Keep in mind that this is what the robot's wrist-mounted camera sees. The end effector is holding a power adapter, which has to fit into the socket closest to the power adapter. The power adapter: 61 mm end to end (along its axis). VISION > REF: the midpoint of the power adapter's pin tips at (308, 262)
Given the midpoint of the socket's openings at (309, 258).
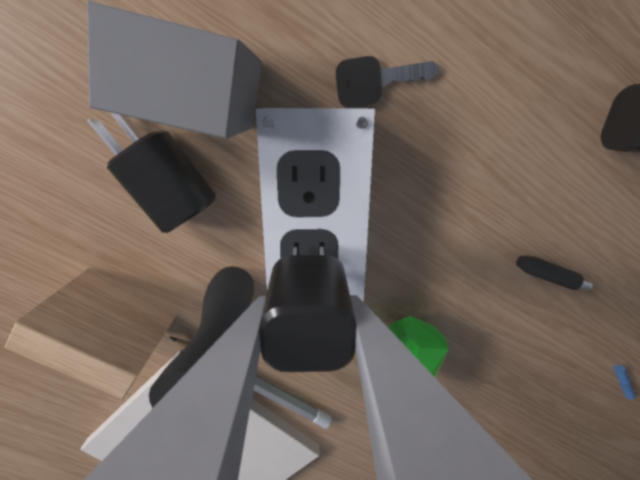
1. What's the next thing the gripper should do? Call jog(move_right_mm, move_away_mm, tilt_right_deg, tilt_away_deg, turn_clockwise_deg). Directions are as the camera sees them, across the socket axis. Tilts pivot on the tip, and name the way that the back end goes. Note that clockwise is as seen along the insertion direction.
jog(0.4, -0.1, 0, 0, 0)

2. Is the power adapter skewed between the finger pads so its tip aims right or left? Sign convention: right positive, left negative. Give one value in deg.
0
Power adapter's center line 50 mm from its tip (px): (308, 323)
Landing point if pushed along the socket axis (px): (308, 258)
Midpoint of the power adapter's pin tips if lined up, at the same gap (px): (309, 262)
